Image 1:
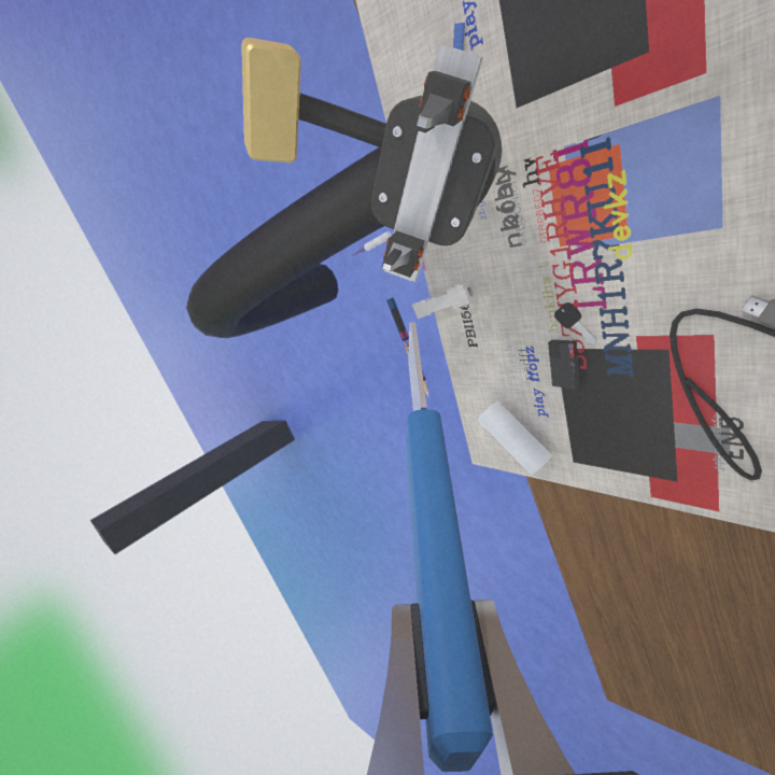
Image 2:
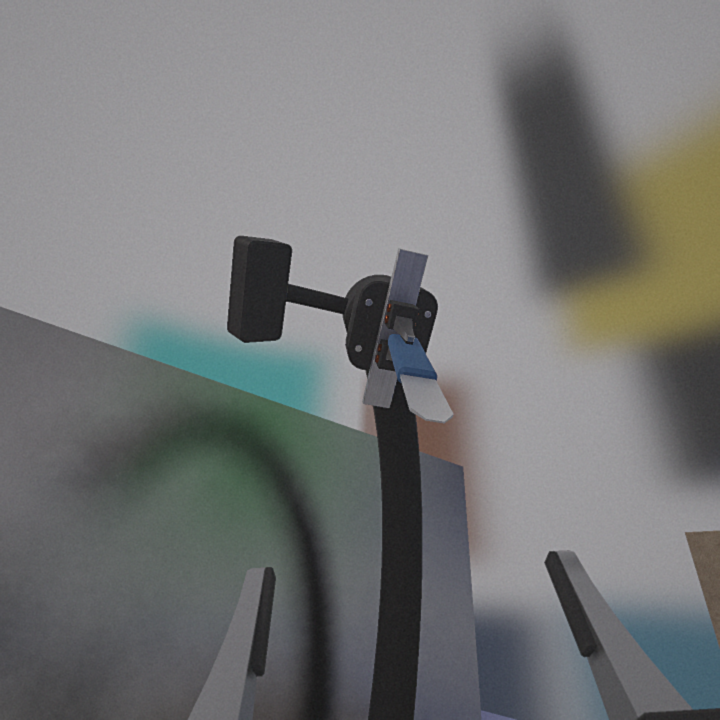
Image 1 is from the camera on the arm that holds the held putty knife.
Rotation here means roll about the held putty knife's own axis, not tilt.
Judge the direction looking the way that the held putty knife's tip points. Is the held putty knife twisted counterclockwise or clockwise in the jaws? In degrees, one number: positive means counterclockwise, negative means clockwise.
-3

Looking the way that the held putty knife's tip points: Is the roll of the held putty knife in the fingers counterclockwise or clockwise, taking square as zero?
clockwise

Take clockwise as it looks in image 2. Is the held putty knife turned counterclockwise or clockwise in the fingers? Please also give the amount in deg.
3° counterclockwise
